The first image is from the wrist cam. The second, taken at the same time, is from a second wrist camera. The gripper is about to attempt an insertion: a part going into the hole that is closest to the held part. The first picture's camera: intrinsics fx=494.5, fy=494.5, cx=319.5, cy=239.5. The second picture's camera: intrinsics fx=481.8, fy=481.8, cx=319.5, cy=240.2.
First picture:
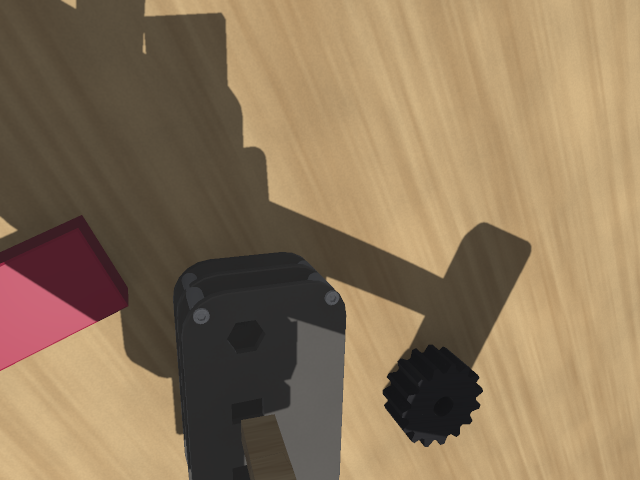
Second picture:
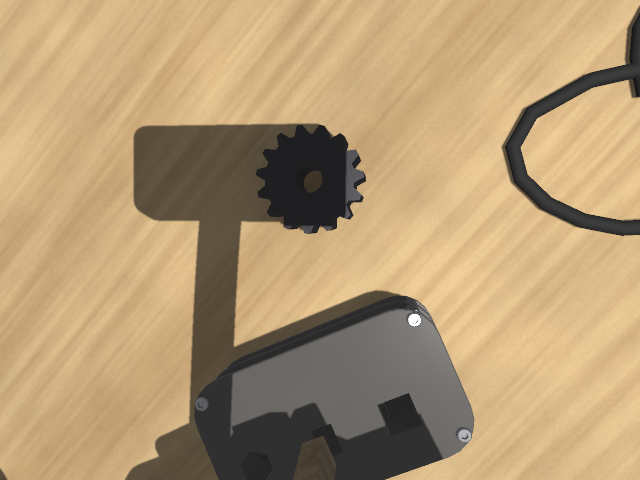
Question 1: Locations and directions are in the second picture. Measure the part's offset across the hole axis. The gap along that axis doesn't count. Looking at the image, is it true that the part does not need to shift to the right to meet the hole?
No

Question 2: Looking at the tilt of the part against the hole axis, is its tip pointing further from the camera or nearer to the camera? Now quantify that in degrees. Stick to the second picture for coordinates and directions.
nearer, 2 degrees
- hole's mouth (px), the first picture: (248, 411)
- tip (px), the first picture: (257, 426)
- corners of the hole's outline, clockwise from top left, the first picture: (231, 404), (264, 397), (264, 417), (232, 424)
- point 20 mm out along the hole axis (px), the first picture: (264, 455)
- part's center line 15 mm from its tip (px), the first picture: (268, 463)
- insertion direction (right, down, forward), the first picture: [-0.35, -0.29, 0.89]
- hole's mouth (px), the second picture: (326, 441)
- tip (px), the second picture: (319, 453)
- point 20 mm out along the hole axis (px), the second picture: (317, 472)
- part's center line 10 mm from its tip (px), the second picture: (316, 471)
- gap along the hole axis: 9.1 mm
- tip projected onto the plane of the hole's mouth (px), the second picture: (323, 440)
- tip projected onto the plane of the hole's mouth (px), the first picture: (250, 408)
